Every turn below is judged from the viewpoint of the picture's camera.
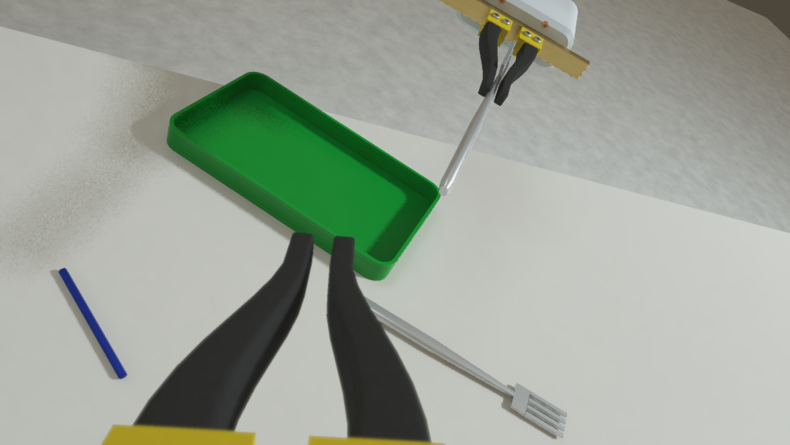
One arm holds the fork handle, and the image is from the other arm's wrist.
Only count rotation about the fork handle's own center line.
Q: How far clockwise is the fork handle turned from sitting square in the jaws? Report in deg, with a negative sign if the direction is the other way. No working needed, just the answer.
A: -14.5

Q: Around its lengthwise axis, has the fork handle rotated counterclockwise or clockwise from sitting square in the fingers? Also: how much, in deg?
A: Counterclockwise, 14.5°
